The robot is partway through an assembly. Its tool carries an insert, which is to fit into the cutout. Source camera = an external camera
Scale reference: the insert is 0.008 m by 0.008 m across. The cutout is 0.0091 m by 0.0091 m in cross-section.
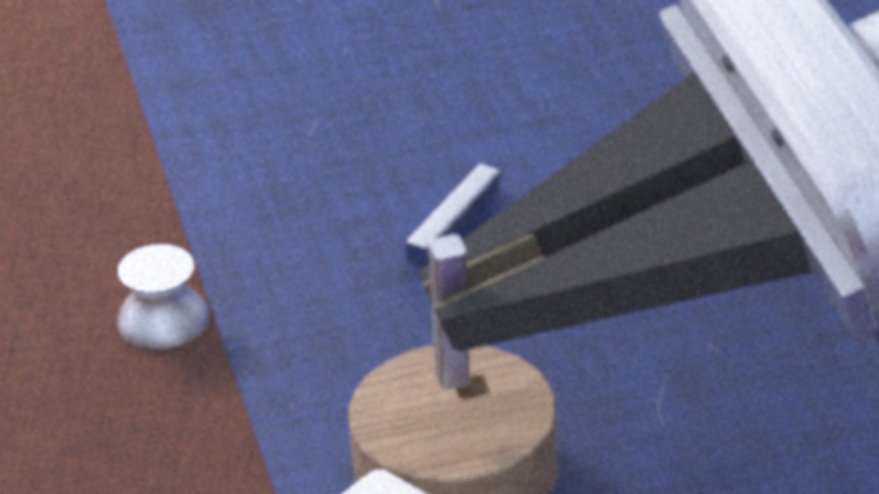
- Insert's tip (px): (452,378)
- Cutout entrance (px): (471,387)
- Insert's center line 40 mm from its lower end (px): (447,261)
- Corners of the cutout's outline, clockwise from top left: (450,380), (482,373), (492,393), (460,401)
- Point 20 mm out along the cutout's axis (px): (469,330)
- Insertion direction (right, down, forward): [-0.03, 0.78, 0.62]
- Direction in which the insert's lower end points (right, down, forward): [-0.04, 0.76, 0.64]
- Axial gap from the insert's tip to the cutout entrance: 15 mm
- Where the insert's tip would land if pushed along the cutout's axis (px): (455,419)
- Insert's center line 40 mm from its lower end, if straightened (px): (446,258)

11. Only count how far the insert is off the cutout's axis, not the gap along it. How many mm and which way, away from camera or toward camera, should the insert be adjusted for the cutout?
13 mm away from the camera.

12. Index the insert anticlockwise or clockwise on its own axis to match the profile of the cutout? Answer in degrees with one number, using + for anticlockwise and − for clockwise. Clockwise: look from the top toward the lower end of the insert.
0.0

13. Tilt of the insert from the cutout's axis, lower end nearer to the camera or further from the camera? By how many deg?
Further, 1.6°

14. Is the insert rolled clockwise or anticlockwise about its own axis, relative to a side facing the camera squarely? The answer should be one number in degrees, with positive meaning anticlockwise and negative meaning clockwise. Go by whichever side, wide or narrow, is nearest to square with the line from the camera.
15.0
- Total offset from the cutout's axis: 14 mm
